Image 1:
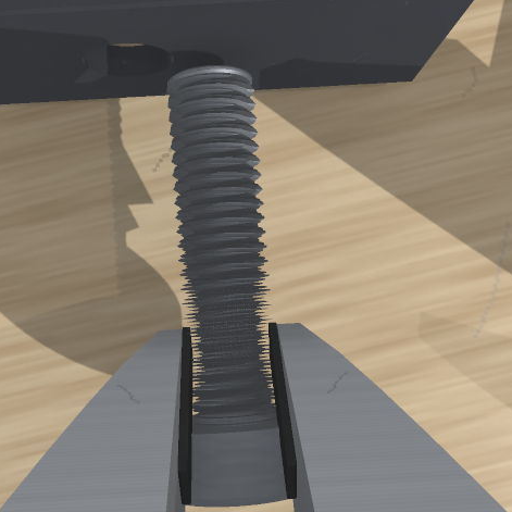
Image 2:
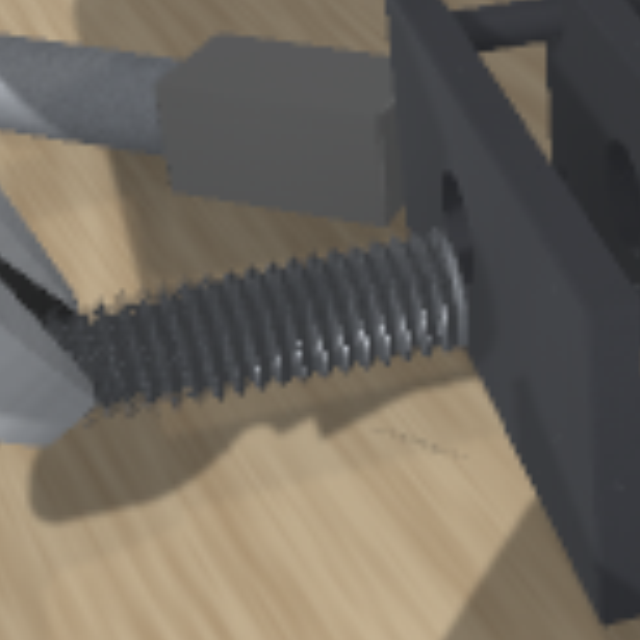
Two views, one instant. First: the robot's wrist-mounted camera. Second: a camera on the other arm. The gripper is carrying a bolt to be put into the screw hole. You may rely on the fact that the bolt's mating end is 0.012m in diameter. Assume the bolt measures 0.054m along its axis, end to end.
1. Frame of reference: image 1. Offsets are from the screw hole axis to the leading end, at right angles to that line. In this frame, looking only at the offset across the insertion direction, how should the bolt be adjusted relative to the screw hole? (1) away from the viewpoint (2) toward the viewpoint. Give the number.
1

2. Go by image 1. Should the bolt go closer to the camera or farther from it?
Farther

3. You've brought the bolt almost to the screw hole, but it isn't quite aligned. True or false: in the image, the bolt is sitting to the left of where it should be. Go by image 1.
False
